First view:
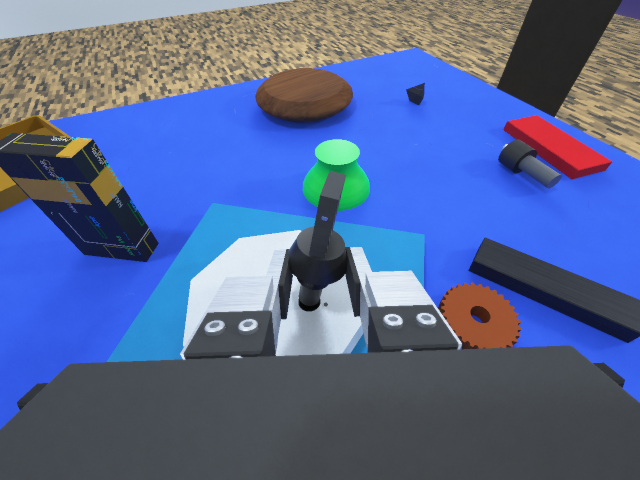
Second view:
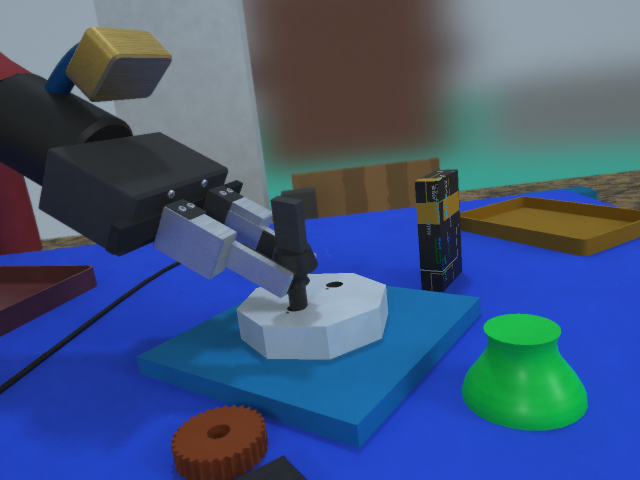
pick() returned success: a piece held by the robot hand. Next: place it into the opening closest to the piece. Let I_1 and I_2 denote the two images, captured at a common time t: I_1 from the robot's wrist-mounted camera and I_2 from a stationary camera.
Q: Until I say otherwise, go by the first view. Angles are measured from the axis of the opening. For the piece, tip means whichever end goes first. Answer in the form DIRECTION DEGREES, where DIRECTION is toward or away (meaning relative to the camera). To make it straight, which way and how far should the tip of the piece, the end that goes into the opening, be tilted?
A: away 4.8
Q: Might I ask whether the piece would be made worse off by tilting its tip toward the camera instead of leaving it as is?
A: Yes
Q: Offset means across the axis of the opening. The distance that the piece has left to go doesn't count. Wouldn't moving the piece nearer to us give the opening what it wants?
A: Yes
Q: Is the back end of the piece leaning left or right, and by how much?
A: Right, 10.3°
